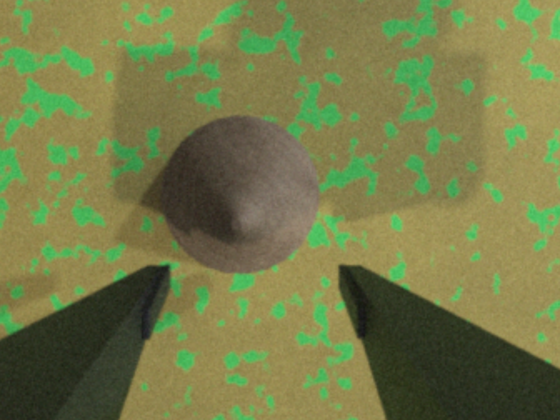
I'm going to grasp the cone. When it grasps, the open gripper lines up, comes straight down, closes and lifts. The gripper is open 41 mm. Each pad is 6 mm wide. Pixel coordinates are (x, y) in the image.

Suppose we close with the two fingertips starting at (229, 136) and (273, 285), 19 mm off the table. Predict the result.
It slips out of the fingers as they lift.
